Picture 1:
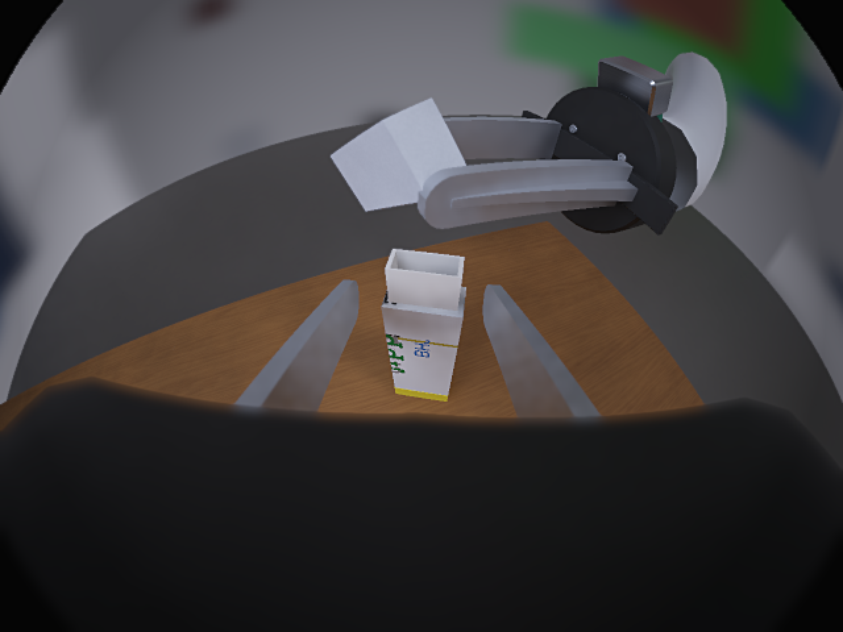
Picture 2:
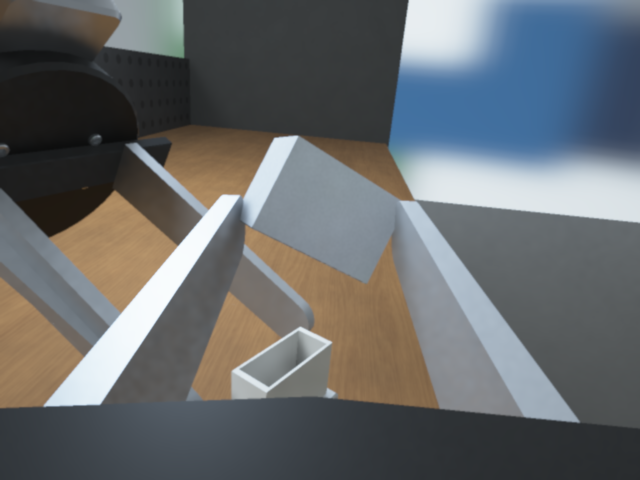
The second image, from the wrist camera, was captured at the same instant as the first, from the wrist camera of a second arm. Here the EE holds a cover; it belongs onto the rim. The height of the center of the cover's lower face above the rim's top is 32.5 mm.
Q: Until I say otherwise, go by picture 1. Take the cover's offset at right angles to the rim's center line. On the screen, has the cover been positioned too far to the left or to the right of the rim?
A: It has been positioned too far to the left.

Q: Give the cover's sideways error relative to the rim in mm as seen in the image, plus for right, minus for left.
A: -5 mm

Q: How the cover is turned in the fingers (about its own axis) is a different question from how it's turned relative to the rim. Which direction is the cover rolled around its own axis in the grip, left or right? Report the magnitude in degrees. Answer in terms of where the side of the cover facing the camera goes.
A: right, 26 degrees

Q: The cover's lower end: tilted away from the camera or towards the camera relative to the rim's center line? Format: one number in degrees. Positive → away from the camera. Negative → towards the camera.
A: -13

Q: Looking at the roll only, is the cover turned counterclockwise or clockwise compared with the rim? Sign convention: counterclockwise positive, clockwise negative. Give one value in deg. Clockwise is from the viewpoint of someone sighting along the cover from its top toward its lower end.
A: -34

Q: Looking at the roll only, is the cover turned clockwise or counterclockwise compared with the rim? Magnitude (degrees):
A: clockwise, 34 degrees

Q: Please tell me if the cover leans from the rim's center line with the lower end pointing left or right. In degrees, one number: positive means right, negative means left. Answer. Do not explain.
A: 27

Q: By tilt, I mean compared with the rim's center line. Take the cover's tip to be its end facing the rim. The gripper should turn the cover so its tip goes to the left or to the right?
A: So the tip goes to the left.
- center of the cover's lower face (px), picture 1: (412, 192)
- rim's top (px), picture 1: (425, 262)
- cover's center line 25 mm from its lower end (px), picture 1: (375, 129)
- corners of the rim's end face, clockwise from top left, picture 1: (392, 248), (464, 257), (462, 278), (384, 268)
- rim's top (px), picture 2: (285, 355)
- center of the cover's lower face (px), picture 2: (299, 250)
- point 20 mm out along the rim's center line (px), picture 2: (289, 296)
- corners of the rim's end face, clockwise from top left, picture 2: (231, 371), (300, 327), (332, 342), (266, 392)
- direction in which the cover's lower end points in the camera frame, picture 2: [-0.45, 0.89, -0.02]
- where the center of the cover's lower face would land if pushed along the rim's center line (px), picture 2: (292, 347)
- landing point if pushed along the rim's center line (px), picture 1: (413, 262)

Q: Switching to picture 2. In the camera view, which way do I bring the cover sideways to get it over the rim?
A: To the left
